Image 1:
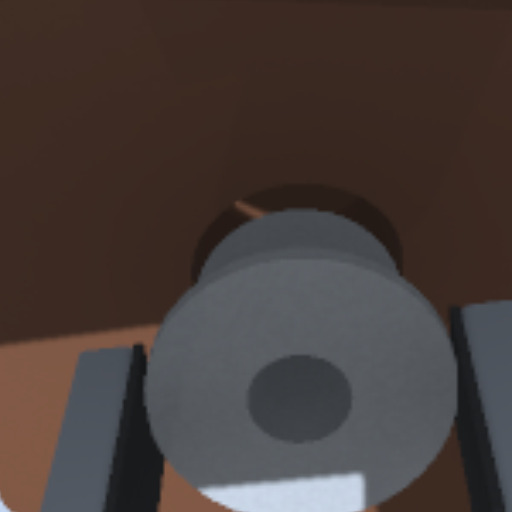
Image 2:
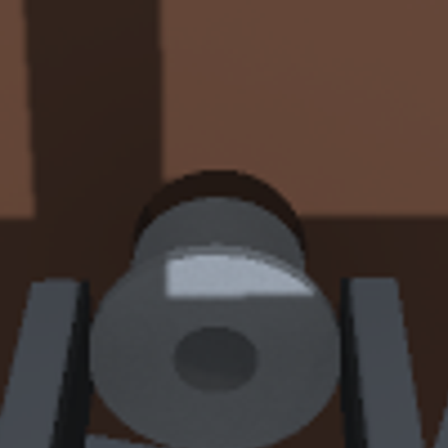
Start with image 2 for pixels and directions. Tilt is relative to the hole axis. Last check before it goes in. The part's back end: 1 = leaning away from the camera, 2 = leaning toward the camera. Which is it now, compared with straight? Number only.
1
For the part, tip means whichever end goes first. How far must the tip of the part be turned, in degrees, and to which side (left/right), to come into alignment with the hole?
2 degrees, right
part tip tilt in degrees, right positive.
-2
